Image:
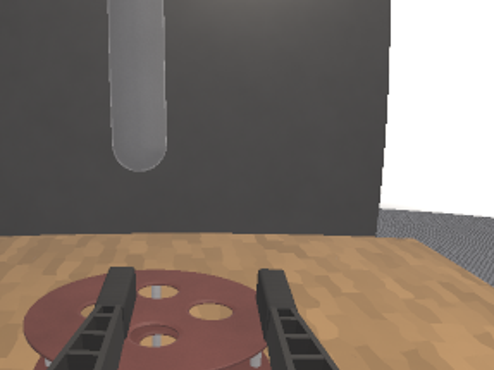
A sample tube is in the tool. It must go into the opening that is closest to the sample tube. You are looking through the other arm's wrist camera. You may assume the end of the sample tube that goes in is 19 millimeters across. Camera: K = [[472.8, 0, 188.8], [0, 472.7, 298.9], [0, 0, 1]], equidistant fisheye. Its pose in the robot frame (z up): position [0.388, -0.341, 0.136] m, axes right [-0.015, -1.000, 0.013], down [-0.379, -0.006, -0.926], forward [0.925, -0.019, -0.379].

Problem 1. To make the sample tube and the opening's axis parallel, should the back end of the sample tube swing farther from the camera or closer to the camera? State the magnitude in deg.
1 degree farther
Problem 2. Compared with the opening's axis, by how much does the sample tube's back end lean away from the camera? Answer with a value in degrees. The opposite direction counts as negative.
-1
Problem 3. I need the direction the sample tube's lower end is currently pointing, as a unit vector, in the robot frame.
[0.02, -0.03, -1.00]
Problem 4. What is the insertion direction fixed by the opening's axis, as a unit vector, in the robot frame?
[0.00, 0.00, -1.00]
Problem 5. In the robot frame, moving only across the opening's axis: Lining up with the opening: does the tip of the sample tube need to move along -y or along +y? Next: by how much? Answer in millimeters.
4.1 mm -y
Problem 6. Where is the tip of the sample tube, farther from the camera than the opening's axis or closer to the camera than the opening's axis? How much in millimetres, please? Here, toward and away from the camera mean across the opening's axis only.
0.8 mm closer
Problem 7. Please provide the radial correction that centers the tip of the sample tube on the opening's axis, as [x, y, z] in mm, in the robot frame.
[1.1, -4.1, 0.0]
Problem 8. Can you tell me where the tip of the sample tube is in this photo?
[140, 170]
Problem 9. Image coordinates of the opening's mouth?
[154, 333]
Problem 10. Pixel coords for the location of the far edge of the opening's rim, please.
[153, 322]
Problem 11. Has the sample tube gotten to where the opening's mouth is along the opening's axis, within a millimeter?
no
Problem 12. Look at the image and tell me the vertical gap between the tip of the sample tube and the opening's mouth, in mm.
63.8
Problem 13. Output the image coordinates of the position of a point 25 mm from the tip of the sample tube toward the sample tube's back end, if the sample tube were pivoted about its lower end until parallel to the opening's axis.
[140, 100]
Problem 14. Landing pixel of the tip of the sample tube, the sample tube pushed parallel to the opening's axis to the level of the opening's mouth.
[143, 334]
